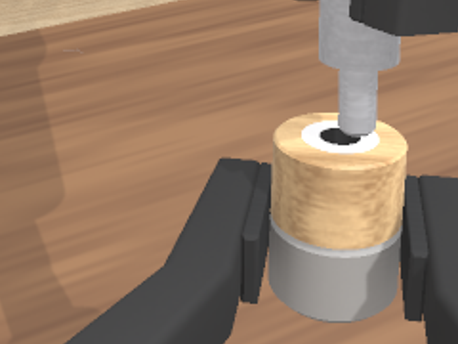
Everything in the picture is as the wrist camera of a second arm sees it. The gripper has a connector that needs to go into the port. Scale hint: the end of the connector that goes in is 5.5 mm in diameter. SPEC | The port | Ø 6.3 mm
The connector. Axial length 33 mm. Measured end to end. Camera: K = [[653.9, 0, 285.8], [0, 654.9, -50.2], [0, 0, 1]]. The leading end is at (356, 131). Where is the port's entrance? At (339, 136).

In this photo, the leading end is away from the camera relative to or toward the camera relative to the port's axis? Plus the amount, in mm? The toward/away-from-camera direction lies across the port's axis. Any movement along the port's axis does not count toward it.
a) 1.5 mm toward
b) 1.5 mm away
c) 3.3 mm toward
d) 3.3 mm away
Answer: c

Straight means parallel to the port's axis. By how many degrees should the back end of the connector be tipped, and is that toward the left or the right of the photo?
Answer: 2°, toward the right.

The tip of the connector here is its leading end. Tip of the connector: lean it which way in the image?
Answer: Left

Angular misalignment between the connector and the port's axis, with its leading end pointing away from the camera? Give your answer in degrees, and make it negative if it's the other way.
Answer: 1
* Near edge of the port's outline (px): (339, 145)
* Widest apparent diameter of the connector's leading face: 27 px
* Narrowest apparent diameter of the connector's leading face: 11 px
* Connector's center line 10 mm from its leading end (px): (358, 65)
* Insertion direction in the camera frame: [-0.04, 0.99, 0.13]
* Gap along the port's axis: 2.4 mm
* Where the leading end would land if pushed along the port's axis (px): (356, 147)
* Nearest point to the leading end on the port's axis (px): (340, 121)
